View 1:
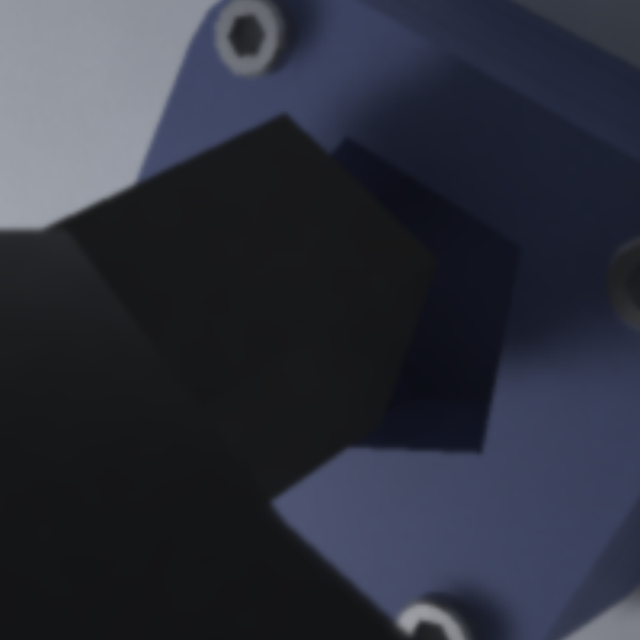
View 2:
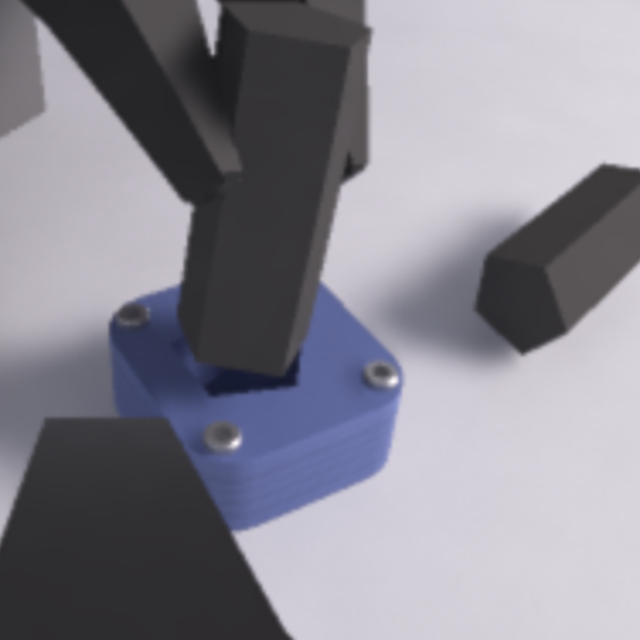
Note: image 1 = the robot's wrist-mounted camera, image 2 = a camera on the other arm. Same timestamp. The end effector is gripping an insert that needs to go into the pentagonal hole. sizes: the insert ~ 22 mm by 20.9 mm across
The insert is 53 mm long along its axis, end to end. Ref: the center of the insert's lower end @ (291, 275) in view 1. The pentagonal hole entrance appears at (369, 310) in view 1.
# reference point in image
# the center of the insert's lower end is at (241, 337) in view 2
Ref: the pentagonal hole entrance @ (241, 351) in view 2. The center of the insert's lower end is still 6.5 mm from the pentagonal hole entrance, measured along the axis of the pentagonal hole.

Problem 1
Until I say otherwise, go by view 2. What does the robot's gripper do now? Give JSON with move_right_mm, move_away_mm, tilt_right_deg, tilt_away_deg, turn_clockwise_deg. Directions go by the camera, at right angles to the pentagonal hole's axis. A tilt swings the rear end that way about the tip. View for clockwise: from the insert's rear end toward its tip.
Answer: {"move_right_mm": 0.2, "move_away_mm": 3.9, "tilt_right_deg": -8, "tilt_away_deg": -8, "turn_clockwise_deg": -15}
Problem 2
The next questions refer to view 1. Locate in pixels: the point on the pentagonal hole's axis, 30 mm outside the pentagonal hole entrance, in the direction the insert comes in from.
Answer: (79, 405)
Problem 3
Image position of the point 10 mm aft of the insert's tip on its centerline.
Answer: (196, 330)
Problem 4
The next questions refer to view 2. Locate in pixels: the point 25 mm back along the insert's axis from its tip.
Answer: (267, 197)
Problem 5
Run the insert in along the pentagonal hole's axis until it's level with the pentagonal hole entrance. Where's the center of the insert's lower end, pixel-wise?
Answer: (240, 366)
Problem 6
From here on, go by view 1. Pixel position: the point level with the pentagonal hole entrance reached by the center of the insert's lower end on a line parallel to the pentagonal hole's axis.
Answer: (346, 260)
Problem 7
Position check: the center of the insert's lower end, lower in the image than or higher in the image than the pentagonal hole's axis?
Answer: Higher
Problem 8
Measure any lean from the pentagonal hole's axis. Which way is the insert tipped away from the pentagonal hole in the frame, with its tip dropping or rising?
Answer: rising
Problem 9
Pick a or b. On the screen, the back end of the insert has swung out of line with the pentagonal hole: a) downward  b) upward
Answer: a
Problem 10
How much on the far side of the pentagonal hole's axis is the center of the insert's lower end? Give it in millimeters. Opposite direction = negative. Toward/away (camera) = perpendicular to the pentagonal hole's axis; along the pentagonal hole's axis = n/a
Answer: 0
